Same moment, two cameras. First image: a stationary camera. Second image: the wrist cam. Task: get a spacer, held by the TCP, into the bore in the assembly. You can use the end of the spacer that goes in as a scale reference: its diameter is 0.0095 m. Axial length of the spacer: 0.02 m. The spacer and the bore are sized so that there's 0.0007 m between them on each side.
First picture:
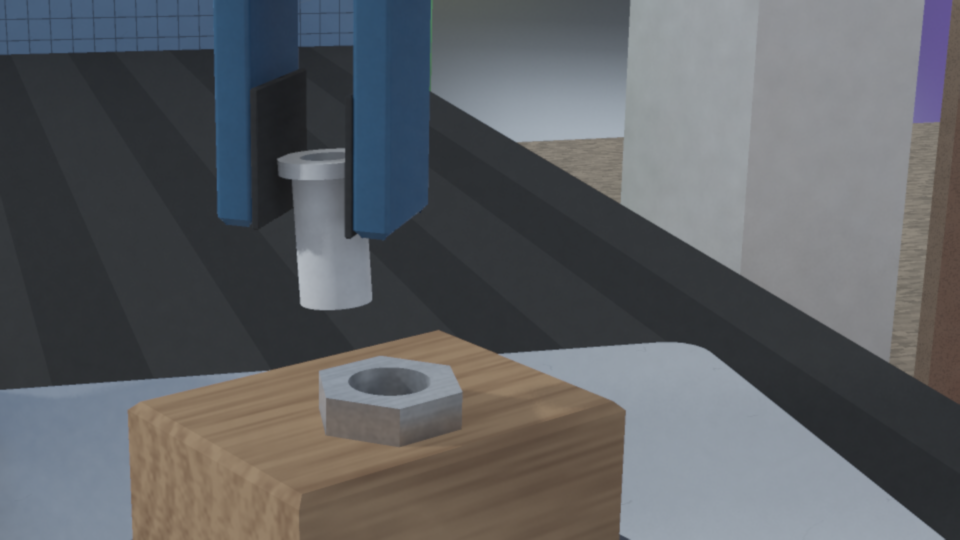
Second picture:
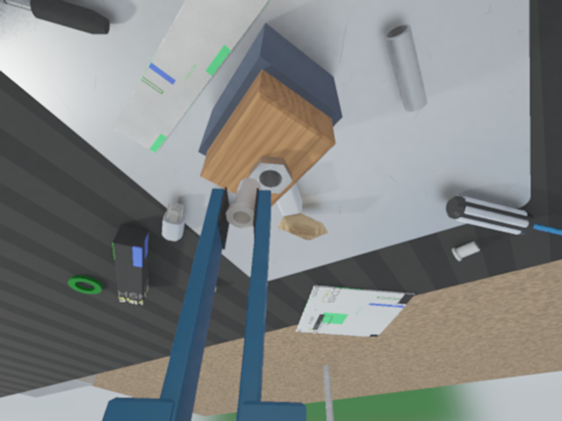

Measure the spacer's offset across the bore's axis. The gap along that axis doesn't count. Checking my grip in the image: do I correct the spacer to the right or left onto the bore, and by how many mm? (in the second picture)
Right, 8.9 mm
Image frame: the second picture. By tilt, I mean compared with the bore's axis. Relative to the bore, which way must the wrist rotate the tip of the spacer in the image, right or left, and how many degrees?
Left, 5 degrees
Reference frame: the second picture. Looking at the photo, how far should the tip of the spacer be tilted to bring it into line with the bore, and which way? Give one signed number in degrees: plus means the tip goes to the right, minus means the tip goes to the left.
-5°
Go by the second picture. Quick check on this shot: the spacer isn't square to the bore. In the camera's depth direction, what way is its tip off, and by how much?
Away from the camera, 2°
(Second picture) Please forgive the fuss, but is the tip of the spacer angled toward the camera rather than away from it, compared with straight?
No
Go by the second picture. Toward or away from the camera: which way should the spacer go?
Away from the camera
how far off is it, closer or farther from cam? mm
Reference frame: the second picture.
closer, 2.5 mm
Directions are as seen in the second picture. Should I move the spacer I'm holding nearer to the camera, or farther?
I should move it farther.
